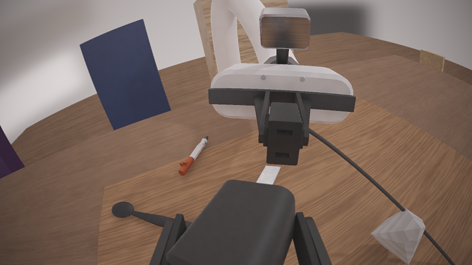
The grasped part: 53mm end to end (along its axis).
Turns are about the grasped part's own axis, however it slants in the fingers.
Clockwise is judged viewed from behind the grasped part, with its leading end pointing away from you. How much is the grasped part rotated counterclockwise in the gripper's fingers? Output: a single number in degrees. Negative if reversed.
+10
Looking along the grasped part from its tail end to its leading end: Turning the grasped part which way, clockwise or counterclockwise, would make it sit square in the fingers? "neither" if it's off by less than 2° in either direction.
Clockwise
